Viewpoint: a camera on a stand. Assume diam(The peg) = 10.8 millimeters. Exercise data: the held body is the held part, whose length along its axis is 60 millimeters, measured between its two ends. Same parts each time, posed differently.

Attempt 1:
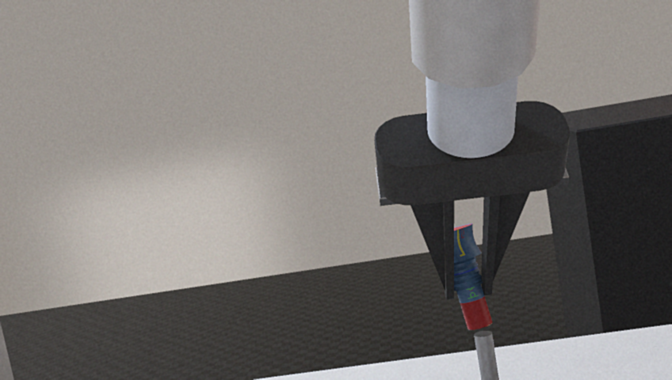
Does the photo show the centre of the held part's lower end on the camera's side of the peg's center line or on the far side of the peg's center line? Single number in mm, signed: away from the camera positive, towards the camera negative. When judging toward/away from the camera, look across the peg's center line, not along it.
2
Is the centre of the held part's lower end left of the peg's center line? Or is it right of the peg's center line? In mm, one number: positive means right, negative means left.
-1
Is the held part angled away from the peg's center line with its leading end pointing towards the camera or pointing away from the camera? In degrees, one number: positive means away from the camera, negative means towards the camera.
-7
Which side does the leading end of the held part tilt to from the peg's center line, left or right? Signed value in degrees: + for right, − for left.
8
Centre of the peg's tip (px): [483, 333]
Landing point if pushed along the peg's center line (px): [481, 332]
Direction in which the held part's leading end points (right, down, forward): [0.29, 0.96, -0.02]
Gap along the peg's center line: 4 mm

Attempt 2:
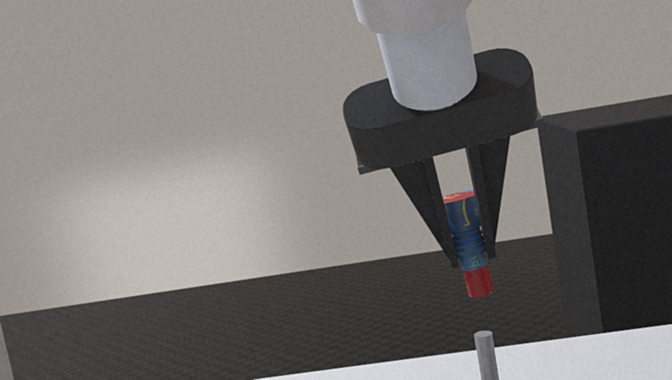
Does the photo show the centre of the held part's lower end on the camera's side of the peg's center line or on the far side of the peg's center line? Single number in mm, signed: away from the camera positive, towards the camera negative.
4
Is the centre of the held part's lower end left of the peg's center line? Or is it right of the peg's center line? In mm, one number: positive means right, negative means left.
3
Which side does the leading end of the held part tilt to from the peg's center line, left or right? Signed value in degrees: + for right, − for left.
5
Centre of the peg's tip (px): [483, 333]
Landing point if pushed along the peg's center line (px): [487, 331]
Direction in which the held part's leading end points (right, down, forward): [0.27, 0.96, 0.12]
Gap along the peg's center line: 24 mm

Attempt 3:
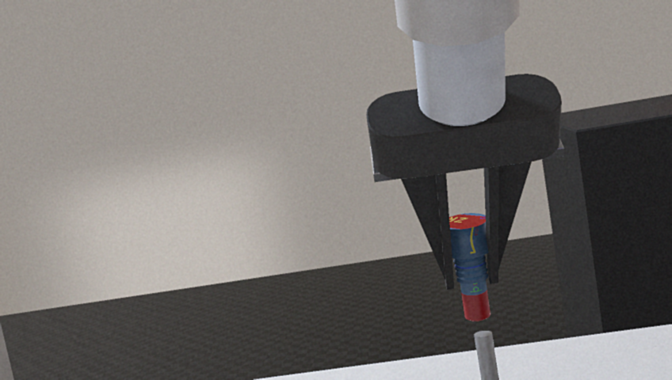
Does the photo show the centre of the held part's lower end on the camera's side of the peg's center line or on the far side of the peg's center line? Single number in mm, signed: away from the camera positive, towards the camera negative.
1
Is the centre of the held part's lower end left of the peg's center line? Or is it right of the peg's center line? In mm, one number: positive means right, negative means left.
-1
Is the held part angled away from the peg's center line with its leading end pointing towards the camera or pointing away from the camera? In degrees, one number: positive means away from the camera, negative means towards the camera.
8
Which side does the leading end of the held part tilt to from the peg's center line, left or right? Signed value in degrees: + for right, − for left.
-1
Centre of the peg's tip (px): [483, 333]
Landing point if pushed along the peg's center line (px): [480, 333]
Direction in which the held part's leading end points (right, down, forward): [0.18, 0.95, 0.26]
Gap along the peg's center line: 11 mm

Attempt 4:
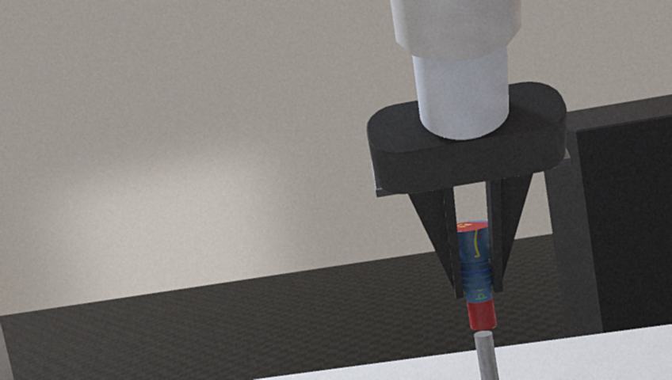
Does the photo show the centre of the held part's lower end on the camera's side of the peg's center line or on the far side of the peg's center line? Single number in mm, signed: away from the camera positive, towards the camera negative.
-10
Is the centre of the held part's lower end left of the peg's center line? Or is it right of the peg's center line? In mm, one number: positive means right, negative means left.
1
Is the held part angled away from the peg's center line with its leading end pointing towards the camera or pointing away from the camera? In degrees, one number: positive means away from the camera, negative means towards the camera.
0
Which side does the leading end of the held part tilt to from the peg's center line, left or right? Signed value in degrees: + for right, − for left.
0
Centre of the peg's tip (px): [483, 333]
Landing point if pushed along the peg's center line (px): [485, 339]
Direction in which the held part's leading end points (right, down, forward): [0.17, 0.98, 0.13]
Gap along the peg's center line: 8 mm

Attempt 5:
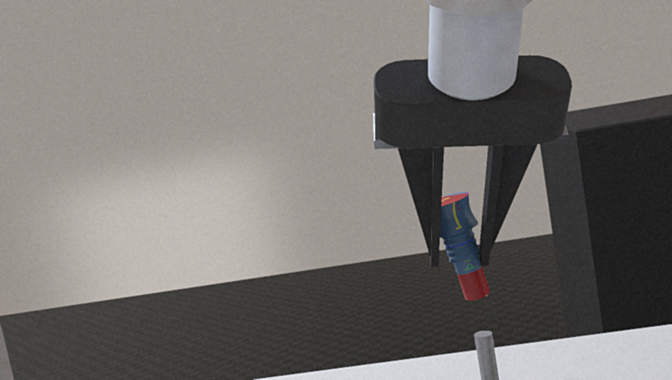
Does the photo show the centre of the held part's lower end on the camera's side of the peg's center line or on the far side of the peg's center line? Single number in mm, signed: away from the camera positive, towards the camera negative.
-3
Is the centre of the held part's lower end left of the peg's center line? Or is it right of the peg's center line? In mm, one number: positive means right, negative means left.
0
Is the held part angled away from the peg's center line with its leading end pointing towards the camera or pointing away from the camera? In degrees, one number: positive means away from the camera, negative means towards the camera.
1
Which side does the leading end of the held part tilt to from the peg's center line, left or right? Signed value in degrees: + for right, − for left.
9
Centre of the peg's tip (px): [483, 333]
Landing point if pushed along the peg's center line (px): [484, 335]
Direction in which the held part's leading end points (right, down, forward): [0.33, 0.94, 0.12]
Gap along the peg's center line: 25 mm

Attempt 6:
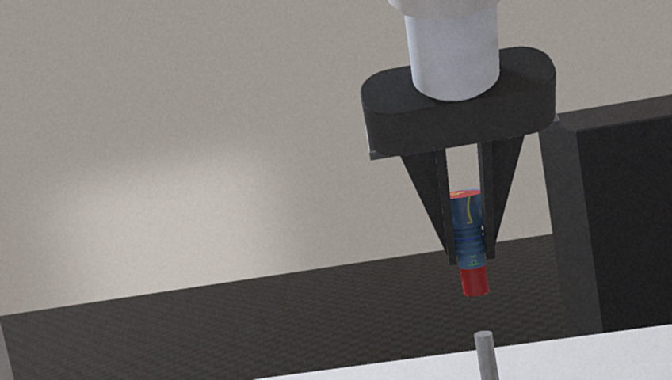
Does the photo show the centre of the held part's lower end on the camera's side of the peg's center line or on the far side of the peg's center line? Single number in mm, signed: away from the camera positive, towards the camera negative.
0
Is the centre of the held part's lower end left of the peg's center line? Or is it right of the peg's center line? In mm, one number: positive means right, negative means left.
0
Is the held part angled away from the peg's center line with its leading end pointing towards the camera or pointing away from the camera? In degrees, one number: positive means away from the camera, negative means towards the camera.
0
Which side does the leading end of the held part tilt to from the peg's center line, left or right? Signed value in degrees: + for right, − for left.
0
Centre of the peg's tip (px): [483, 333]
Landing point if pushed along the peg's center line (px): [483, 333]
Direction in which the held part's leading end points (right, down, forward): [0.17, 0.98, 0.13]
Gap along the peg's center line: 26 mm

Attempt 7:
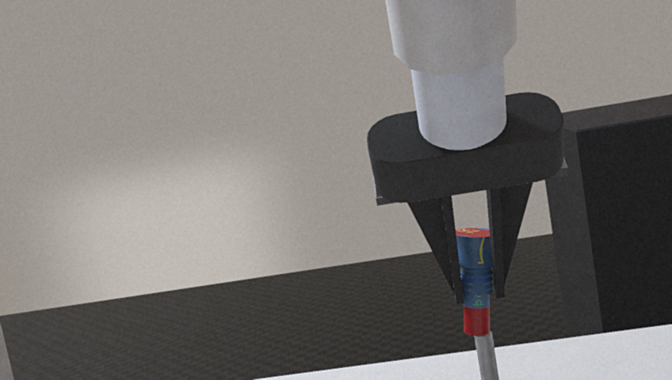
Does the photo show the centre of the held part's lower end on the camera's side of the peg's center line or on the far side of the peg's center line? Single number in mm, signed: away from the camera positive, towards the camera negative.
-4
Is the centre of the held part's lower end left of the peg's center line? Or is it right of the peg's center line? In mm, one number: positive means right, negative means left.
-3
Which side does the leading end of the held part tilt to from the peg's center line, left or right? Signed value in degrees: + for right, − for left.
-8
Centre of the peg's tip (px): [483, 333]
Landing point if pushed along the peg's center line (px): [477, 336]
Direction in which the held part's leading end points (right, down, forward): [0.04, 0.99, 0.14]
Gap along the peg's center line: 3 mm

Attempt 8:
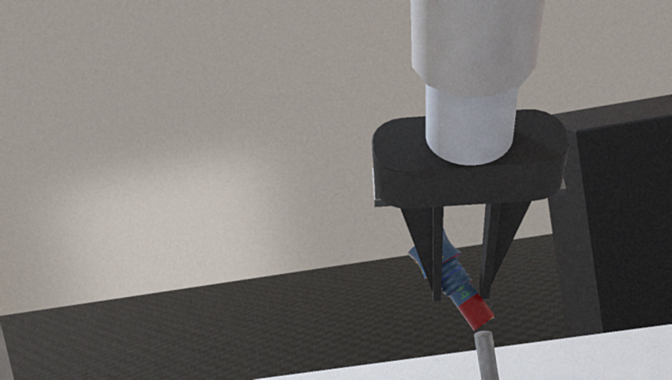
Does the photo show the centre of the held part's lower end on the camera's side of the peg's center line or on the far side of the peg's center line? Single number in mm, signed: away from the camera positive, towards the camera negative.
-2
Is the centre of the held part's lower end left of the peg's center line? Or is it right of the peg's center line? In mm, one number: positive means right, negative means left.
2
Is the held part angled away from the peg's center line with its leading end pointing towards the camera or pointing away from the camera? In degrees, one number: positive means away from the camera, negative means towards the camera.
-20
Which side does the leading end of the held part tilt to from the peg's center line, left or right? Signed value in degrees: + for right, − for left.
27
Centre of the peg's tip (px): [483, 333]
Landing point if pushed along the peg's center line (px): [486, 334]
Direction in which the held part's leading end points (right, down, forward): [0.55, 0.79, -0.26]
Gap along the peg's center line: 7 mm
